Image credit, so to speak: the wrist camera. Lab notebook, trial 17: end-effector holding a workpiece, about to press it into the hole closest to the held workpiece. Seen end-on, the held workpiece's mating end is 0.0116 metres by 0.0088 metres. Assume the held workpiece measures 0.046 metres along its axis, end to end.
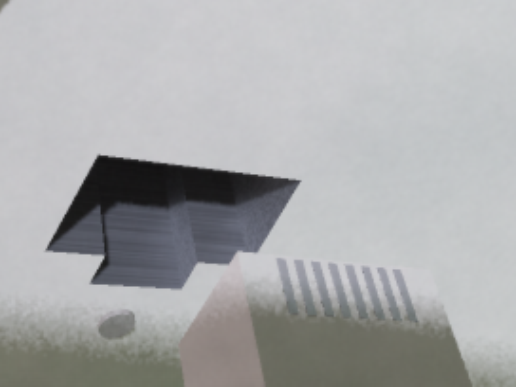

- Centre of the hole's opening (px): (178, 214)
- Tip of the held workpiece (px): (309, 301)
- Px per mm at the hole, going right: 19.0
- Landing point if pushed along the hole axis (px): (278, 185)

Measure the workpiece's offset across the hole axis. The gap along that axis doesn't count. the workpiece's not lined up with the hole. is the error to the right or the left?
to the right

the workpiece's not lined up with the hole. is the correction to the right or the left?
to the left
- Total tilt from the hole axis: 1°
